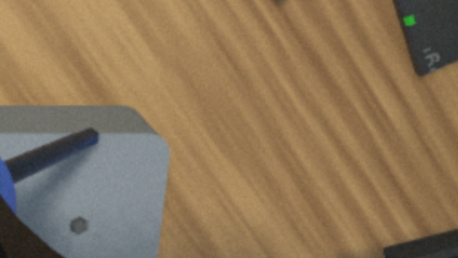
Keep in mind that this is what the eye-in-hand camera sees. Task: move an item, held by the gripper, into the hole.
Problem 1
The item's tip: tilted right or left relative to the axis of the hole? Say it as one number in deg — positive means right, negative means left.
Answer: +32
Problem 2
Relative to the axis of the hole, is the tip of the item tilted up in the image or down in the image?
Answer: down
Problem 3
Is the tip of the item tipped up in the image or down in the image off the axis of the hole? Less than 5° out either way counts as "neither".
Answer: down
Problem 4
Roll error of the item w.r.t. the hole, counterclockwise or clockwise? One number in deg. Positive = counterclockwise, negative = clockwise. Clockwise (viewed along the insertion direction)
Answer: 0
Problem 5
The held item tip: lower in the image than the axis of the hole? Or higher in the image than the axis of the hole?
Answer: higher
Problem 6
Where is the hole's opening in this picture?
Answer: [79, 225]
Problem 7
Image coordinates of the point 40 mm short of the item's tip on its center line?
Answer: [21, 166]
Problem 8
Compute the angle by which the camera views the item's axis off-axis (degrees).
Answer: 18°
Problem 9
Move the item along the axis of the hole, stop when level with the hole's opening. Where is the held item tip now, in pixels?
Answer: [89, 134]
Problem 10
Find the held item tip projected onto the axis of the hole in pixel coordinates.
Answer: [80, 228]
